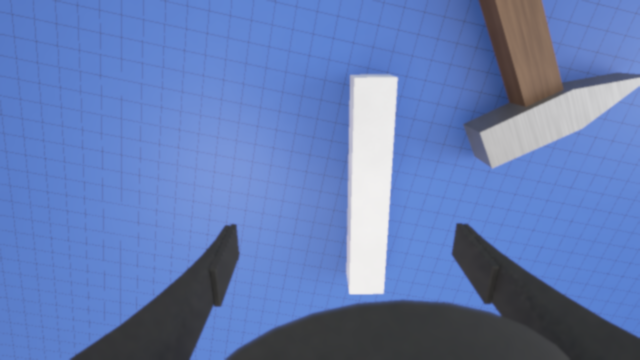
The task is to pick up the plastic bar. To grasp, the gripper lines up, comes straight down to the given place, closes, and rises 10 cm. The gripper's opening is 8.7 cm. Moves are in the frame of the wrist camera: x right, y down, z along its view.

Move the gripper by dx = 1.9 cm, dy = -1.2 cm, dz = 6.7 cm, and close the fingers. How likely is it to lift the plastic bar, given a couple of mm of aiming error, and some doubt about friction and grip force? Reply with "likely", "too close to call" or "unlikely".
too close to call
